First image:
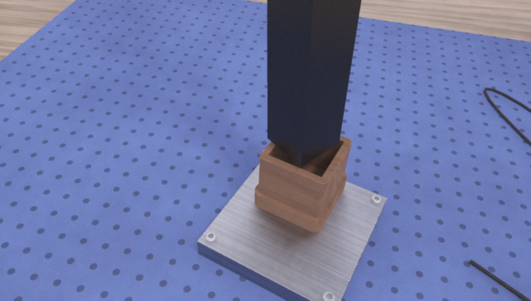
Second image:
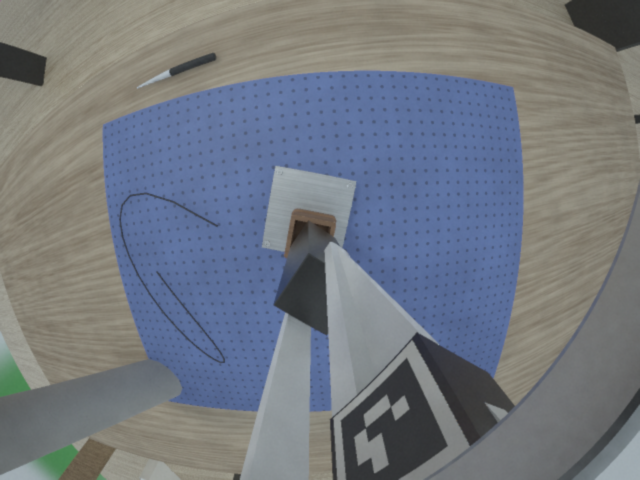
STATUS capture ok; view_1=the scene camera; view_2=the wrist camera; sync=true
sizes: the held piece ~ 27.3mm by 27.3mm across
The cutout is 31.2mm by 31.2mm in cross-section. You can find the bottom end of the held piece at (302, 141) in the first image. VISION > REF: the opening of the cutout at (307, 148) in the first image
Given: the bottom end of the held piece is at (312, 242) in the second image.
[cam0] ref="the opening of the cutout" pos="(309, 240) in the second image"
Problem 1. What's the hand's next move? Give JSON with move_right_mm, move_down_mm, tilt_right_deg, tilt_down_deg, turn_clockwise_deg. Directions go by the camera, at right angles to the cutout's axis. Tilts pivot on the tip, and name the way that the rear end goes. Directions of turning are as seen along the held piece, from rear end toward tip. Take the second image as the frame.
{"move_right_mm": -2.8, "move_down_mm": -0.5, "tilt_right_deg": -2, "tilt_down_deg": 1, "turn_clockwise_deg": -23}
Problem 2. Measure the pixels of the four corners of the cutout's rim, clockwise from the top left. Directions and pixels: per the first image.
(294, 122), (344, 141), (321, 177), (268, 154)
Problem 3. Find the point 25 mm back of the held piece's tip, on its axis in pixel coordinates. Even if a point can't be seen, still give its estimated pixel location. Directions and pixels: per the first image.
(305, 105)
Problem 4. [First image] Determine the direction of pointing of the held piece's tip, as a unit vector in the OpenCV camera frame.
[0.00, 0.71, 0.70]
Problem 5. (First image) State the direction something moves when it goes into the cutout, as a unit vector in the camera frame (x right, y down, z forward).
[-0.04, 0.72, 0.69]
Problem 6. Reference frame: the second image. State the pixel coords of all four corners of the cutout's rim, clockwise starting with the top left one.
(295, 219), (331, 226), (323, 261), (288, 254)
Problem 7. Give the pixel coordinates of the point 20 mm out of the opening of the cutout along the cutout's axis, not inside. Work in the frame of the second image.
(308, 246)
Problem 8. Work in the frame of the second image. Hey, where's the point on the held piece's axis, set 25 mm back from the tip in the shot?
(313, 248)
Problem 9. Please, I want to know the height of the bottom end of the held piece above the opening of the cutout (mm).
3 mm
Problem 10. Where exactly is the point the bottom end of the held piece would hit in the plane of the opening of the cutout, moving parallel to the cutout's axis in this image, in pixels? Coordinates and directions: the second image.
(312, 241)
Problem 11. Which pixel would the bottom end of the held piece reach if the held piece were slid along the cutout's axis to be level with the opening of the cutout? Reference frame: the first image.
(302, 146)
